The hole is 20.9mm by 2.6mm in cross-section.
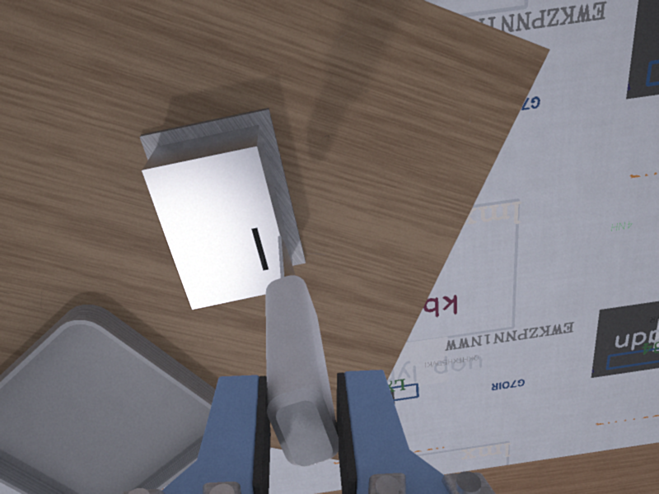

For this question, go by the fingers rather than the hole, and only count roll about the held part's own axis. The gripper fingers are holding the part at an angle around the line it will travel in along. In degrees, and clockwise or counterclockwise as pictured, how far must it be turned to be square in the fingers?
16 degrees, clockwise
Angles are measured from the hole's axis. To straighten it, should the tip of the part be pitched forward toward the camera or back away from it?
The tip should be pitched forward toward the camera.
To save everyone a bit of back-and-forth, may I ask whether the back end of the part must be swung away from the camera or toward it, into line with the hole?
Away
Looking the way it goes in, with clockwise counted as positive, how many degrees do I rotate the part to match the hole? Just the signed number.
+5
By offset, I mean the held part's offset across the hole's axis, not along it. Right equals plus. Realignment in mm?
-10.9 mm
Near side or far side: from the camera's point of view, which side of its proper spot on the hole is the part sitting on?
Near side
